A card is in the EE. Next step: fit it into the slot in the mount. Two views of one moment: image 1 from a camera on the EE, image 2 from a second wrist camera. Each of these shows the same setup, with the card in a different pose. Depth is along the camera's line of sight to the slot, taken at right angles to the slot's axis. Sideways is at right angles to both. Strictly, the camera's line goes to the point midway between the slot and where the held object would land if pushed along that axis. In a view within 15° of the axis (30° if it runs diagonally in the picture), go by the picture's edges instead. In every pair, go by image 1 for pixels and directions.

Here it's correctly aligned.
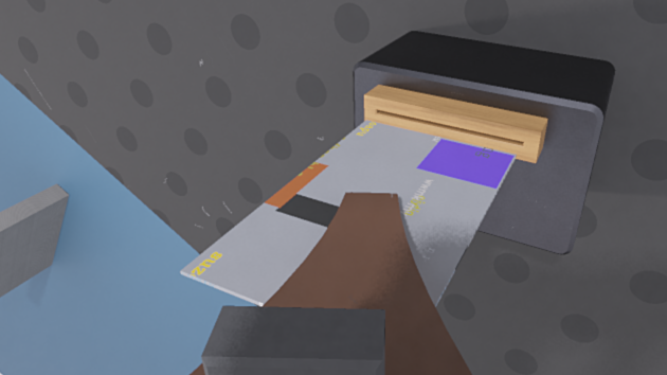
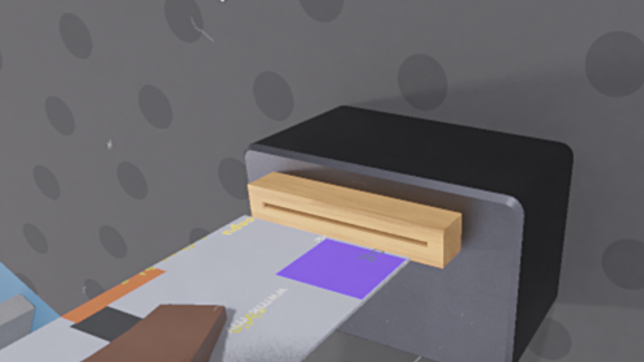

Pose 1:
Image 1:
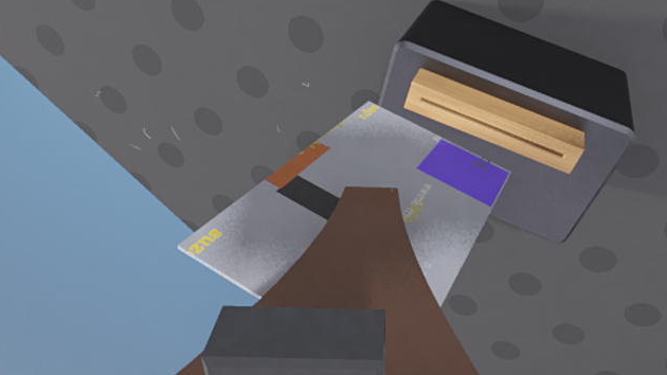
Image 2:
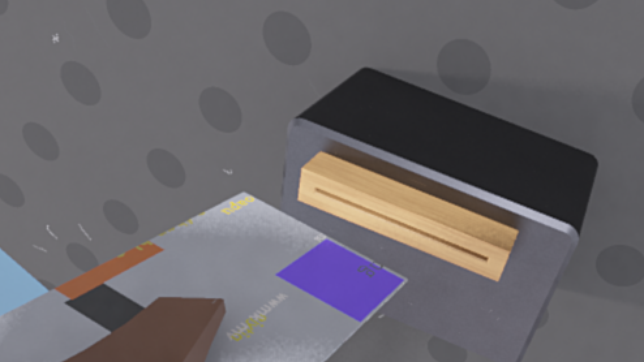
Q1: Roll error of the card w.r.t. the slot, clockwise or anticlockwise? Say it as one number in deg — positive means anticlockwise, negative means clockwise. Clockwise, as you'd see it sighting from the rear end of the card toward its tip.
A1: +1
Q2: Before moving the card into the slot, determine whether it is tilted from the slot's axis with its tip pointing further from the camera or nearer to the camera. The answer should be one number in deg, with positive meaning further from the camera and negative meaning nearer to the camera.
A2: +4
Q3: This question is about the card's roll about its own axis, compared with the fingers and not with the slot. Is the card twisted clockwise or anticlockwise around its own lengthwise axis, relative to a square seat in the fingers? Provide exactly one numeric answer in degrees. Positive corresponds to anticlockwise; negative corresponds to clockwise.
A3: -15
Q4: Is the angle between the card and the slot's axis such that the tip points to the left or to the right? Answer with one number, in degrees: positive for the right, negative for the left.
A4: +9
